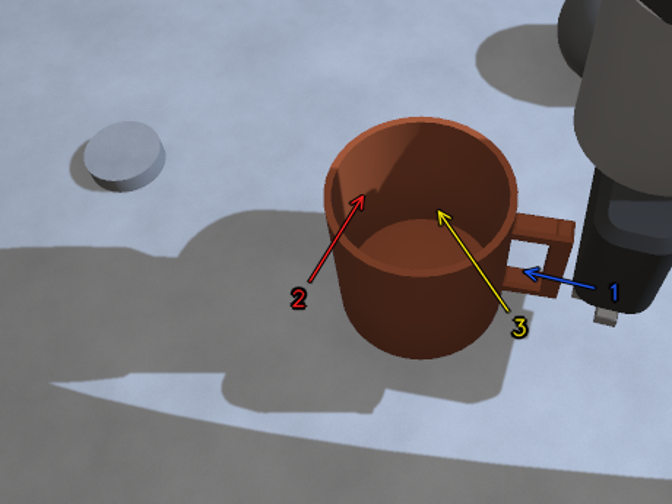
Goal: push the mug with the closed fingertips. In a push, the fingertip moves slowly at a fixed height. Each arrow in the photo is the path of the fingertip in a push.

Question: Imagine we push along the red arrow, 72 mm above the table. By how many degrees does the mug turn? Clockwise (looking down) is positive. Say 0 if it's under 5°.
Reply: 33
